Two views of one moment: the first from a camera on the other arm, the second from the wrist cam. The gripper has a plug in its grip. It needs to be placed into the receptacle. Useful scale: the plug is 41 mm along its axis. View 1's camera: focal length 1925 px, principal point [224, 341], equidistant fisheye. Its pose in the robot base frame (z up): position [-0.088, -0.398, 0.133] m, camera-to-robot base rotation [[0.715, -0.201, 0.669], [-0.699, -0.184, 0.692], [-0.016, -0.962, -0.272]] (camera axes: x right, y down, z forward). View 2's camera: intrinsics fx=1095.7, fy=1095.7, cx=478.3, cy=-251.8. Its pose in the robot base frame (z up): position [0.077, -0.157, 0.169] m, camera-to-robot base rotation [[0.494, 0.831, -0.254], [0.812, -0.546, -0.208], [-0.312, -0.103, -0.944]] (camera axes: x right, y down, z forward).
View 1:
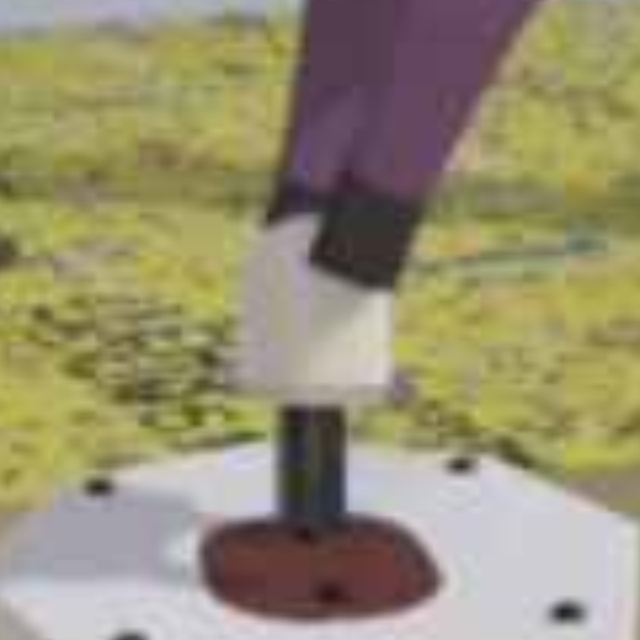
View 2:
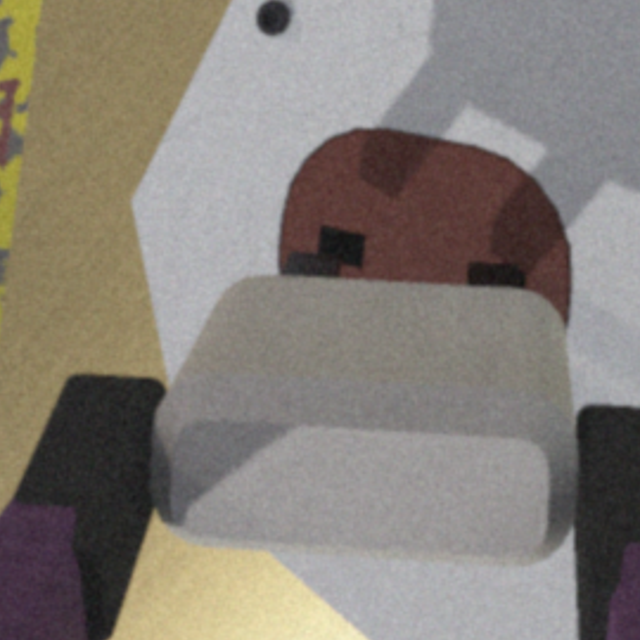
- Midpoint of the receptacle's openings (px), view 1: [317, 563]
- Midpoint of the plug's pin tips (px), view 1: [309, 525]
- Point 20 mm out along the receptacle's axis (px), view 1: [317, 426]
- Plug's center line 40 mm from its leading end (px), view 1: [310, 235]
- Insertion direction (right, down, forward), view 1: [0.02, 0.96, 0.27]
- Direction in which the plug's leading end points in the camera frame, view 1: [0.00, 1.00, -0.03]
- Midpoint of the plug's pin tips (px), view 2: [404, 272]
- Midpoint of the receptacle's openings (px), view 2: [418, 265]
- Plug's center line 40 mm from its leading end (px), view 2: [360, 479]
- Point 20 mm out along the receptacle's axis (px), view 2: [353, 326]
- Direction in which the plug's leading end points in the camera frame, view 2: [0.03, 0.02, 1.00]
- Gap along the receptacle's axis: 5.7 mm
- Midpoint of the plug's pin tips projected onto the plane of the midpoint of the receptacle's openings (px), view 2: [420, 257]
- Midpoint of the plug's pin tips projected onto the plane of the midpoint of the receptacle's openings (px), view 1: [309, 563]
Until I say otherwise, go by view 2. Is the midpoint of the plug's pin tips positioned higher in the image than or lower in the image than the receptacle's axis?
Higher
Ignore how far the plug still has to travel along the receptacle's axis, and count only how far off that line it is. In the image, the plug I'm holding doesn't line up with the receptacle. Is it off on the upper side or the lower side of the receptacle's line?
upper
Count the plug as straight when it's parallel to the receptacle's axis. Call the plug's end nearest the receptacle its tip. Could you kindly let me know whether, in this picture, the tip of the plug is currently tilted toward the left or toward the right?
The tip is tilted toward the left.
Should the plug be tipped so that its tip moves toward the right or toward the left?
Its tip should move toward the right.
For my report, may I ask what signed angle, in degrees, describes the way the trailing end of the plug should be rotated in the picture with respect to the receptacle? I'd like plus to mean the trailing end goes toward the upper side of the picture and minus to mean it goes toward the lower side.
+5°
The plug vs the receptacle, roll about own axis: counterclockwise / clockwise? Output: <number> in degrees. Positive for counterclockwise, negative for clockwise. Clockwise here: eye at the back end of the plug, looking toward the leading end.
3
